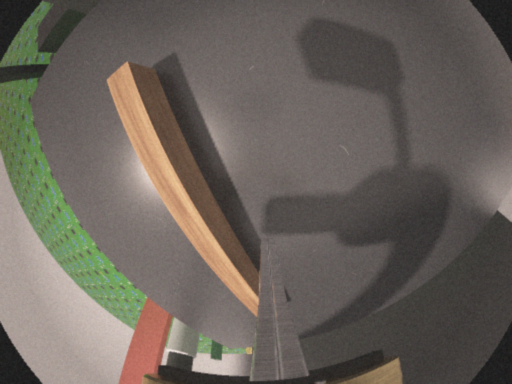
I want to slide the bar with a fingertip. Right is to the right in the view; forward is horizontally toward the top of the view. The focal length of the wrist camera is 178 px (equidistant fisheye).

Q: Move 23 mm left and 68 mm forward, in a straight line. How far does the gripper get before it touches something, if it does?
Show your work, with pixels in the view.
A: Path of the gripper's tip: (266, 242) to (225, 138)
Height above the table: 21 mm to 21 mm
Nothing is in the way.
Answer: All the way

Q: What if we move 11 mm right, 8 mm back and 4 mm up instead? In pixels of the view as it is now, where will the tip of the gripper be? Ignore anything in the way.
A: (283, 253)

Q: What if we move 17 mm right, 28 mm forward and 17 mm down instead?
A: (290, 193)
